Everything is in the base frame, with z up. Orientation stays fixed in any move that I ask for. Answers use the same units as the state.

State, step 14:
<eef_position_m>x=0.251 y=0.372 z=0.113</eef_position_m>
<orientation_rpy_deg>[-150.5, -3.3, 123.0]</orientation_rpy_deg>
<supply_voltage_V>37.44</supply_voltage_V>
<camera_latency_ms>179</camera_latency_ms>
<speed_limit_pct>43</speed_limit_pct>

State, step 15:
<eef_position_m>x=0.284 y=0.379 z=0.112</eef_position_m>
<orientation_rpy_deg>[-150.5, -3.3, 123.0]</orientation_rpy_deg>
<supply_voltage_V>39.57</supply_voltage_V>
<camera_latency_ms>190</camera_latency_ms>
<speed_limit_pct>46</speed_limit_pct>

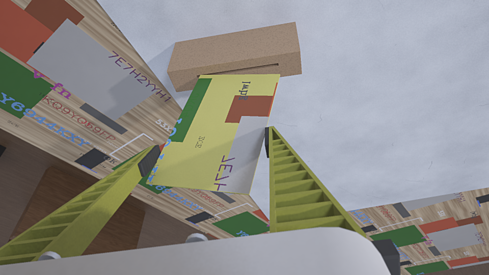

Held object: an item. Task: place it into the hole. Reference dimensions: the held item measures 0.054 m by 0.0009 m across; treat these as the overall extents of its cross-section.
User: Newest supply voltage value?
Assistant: 39.57 V
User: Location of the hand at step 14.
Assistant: x=0.251 y=0.372 z=0.113
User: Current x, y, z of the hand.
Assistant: x=0.284 y=0.379 z=0.112
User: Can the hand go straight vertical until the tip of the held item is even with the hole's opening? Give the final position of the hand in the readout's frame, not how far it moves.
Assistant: x=0.284 y=0.379 z=0.106
